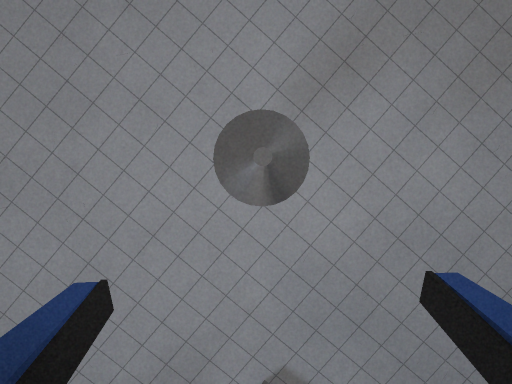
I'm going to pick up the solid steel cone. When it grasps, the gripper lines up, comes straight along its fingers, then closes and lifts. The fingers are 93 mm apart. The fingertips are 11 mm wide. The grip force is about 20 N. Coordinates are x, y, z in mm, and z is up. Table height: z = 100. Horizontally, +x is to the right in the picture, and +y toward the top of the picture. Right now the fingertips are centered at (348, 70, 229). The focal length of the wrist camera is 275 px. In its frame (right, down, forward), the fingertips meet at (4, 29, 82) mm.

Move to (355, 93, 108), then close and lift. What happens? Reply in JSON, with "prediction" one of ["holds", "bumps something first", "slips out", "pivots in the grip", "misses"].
{"prediction": "slips out"}

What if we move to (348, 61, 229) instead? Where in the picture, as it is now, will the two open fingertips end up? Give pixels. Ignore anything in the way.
(112, 322) and (420, 313)

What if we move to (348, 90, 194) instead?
(152, 210) and (371, 205)

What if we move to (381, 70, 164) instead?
(236, 241) and (407, 237)
